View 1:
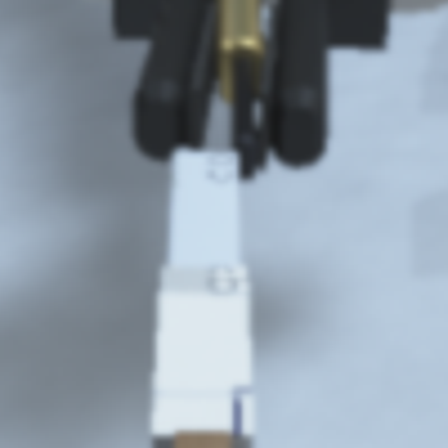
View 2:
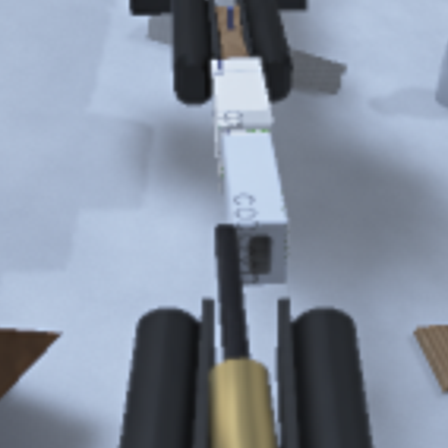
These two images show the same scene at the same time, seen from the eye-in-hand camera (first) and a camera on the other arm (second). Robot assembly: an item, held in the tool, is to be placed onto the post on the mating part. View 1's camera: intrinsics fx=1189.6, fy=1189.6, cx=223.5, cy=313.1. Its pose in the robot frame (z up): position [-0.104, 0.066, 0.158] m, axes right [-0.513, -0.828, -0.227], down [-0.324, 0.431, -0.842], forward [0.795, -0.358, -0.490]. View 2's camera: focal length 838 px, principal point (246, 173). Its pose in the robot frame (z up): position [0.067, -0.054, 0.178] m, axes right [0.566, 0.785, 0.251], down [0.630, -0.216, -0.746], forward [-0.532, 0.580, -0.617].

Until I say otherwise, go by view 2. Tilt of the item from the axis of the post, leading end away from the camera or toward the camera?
Toward
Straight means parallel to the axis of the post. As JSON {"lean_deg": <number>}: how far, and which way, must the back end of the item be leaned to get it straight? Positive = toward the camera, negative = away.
{"lean_deg": 3}
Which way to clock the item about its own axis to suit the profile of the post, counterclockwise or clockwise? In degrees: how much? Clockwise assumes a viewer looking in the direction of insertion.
0 degrees
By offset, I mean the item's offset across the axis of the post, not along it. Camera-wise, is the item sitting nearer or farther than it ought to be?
farther
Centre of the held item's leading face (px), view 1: (204, 189)
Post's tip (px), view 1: (244, 162)
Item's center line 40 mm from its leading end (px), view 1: (202, 420)
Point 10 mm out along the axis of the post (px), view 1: (246, 204)
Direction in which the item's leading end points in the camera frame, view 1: [-0.01, -0.62, 0.79]
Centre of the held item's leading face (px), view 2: (260, 255)
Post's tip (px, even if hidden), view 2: (225, 238)
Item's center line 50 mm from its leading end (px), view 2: (235, 87)
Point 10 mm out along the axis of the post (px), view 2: (221, 193)
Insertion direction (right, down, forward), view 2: [0.08, 0.58, -0.81]
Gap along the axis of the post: 0.4 mm
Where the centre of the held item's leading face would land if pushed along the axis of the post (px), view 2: (260, 257)
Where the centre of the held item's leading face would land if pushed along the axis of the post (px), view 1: (204, 187)
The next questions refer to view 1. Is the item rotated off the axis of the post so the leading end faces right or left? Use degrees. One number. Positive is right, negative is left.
0
